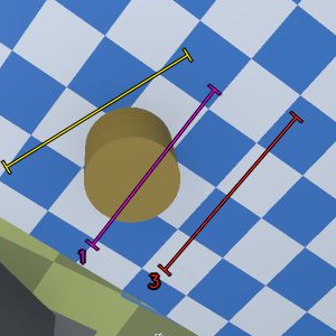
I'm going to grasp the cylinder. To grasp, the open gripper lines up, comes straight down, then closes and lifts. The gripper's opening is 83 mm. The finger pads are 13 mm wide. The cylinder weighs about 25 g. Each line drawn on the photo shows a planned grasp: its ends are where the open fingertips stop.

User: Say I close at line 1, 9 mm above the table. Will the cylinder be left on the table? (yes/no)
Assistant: no
